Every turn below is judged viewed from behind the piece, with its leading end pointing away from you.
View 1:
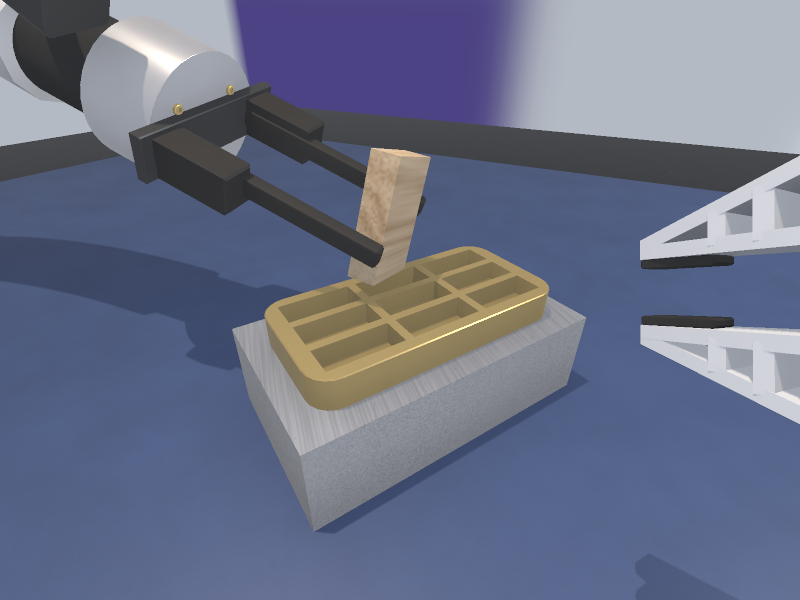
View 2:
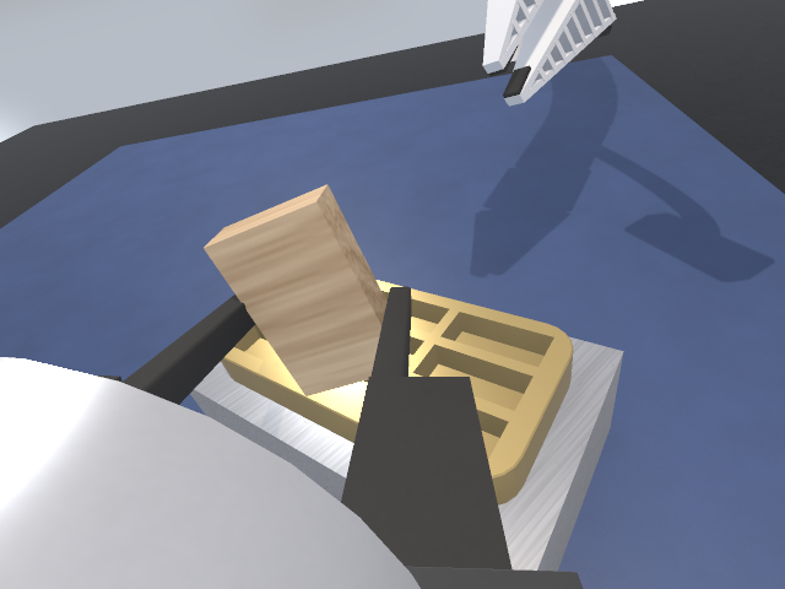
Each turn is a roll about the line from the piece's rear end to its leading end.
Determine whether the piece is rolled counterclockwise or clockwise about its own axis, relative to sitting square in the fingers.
clockwise
